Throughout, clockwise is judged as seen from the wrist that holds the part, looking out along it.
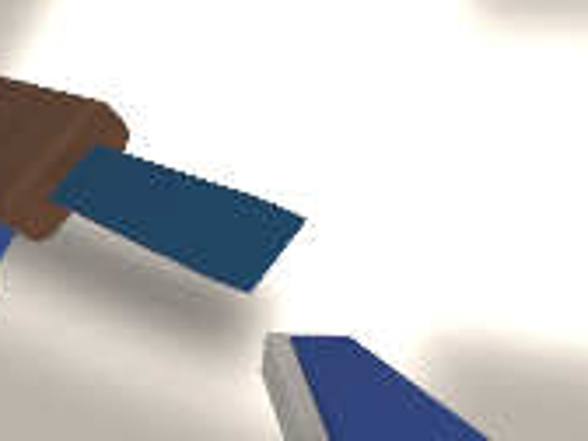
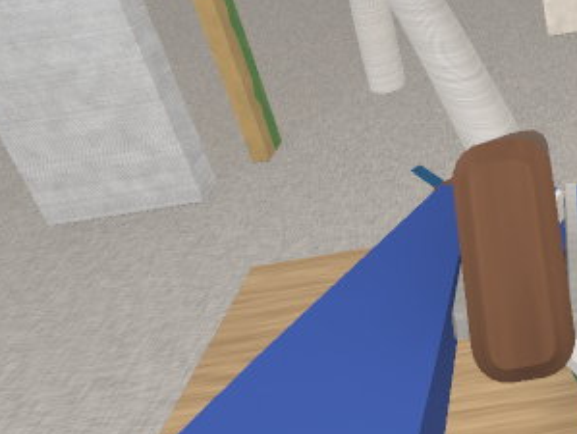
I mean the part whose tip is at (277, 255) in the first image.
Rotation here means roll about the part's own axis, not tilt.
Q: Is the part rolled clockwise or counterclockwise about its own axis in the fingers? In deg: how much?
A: Counterclockwise, 8°
